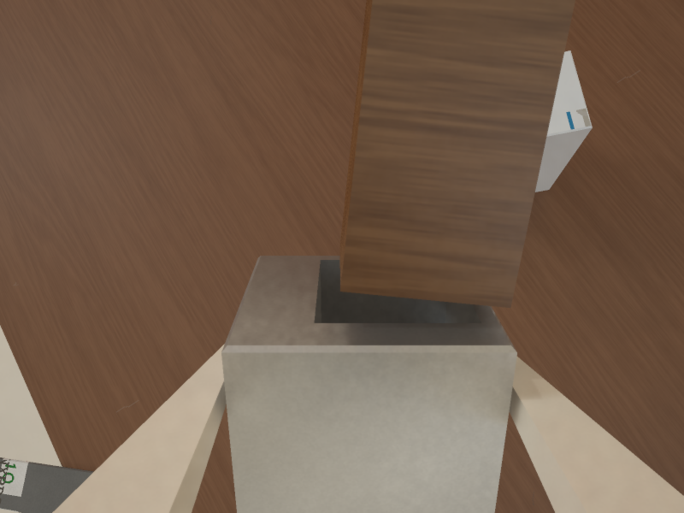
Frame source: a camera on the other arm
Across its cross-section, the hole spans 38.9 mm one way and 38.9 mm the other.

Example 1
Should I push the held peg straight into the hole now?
Not yet. Swing the held peg's back end 5° to the left and 6° toward the viewer, pivoting on its tip. Move the held peg 5.9 mm to the left and 2.0 mm away from the viewer. Then push it straight in.

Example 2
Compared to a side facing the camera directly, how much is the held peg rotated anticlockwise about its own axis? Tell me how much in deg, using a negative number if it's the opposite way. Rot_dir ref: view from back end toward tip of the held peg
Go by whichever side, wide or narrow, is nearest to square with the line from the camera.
10
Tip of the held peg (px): [414, 272]
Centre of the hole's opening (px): [390, 287]
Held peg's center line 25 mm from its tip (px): [428, 175]
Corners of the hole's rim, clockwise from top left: [320, 259], [450, 259], [481, 323], [314, 323]
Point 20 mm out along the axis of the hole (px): [393, 215]
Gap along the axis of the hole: 5.6 mm
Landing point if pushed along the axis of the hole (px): [413, 292]
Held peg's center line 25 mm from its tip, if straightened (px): [419, 177]
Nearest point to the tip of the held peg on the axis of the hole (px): [391, 268]
